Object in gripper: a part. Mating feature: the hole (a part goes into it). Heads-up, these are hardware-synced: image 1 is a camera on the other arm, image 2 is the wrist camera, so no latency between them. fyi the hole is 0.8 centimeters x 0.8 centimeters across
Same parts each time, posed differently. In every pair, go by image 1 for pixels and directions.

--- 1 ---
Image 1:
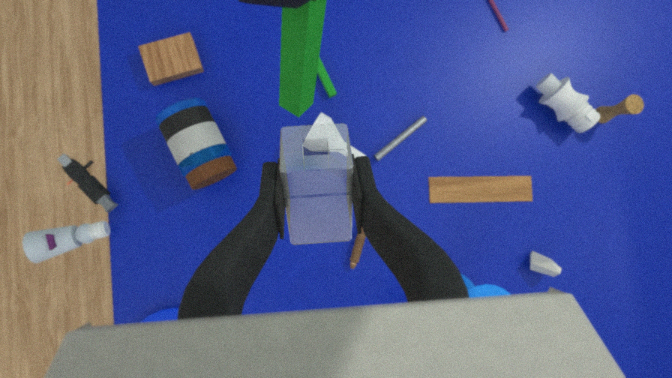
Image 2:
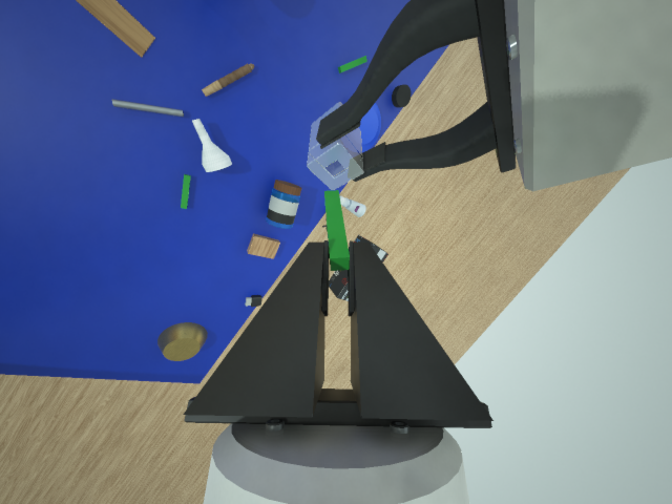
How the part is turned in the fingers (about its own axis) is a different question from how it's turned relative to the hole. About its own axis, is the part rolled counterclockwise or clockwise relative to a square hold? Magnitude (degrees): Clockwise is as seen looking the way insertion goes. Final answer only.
Counterclockwise, 1 deg

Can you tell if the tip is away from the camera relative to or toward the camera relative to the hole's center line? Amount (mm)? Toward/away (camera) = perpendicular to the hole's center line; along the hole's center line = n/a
Away, 6.3 mm

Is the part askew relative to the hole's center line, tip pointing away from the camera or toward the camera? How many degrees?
Away, 13 deg

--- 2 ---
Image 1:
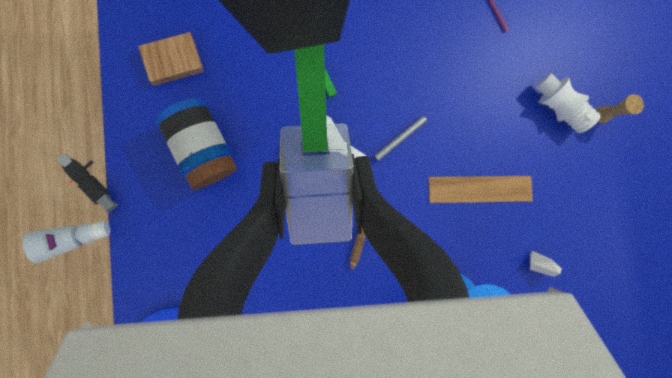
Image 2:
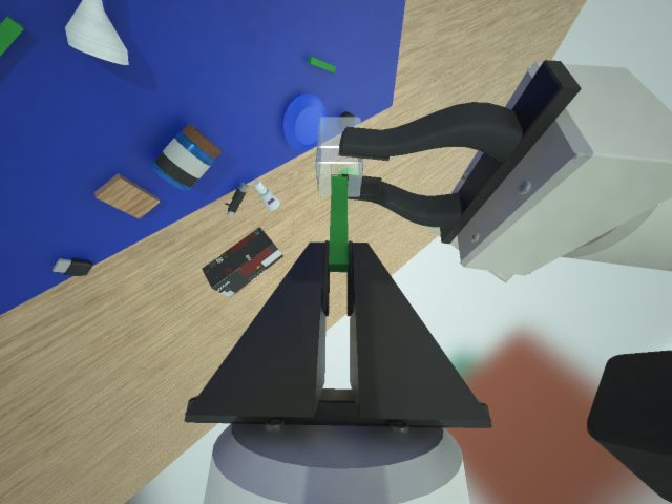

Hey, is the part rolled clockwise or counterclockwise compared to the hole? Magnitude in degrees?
0 deg

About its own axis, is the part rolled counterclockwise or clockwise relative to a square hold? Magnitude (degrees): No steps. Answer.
0 deg

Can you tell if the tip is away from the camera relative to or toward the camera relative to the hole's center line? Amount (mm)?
0.0 mm

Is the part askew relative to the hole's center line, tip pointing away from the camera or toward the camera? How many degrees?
0 deg
